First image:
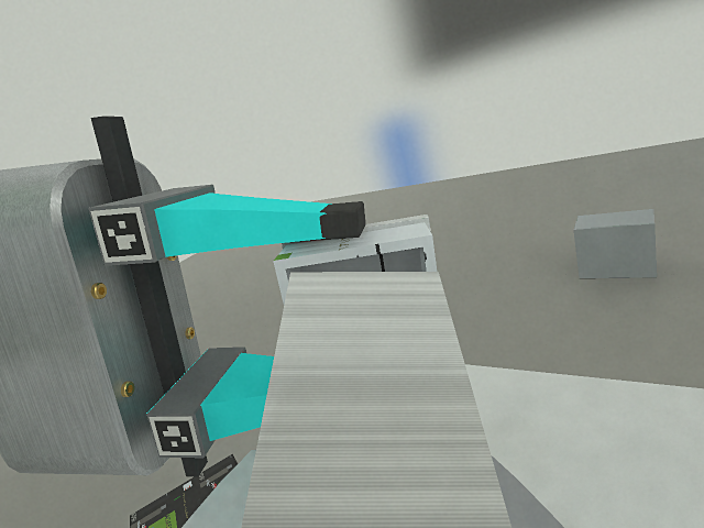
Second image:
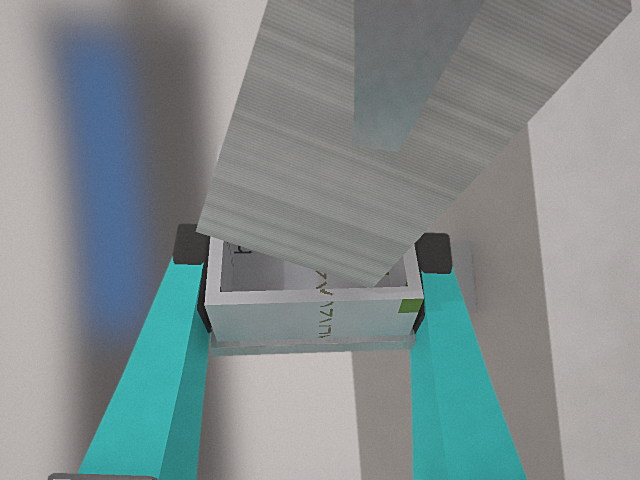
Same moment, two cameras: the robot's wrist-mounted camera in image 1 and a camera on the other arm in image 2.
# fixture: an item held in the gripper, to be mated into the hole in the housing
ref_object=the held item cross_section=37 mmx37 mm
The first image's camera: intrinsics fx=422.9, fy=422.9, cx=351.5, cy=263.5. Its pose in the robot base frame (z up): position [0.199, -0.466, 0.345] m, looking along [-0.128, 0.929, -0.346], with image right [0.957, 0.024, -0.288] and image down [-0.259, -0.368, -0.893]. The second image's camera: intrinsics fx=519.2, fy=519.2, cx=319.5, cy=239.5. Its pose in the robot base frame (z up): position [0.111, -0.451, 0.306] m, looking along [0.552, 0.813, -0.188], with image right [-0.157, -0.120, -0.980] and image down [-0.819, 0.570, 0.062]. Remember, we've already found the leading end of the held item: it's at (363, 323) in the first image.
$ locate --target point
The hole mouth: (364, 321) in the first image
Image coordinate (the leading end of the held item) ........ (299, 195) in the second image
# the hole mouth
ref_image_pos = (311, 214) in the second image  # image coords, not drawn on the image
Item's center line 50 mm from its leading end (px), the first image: (370, 515)
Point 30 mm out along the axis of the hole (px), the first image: (361, 376)
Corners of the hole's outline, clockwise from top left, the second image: (229, 152), (385, 150), (407, 286), (219, 292)
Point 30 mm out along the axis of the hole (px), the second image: (312, 115)
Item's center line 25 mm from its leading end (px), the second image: (344, 113)
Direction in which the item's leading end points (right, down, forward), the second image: [-0.35, 0.53, 0.77]
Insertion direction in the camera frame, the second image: [-0.02, 0.56, 0.83]
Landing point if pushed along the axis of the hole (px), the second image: (300, 213)
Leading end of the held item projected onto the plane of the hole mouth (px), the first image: (363, 313)
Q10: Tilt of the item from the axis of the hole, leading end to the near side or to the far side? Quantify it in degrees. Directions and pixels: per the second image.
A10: 0°
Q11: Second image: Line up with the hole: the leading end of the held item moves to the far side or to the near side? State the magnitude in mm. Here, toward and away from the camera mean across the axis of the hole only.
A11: Near side, 0.1 mm
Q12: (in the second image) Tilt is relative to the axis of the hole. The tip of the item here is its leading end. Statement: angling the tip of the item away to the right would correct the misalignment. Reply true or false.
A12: true
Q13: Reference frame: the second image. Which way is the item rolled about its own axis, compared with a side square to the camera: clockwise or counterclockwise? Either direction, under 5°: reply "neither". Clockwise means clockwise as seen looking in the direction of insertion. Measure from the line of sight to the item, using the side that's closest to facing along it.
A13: Counterclockwise
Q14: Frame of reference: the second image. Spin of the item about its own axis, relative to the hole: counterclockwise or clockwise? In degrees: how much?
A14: Clockwise, 11°
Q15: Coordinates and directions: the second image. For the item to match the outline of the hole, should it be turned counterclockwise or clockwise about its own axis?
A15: Counterclockwise
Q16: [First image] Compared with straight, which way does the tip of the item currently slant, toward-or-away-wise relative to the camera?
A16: Toward the camera
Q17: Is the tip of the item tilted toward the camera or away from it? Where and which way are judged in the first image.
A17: toward
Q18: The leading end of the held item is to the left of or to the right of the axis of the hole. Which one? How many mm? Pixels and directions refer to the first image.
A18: Left, 0.4 mm
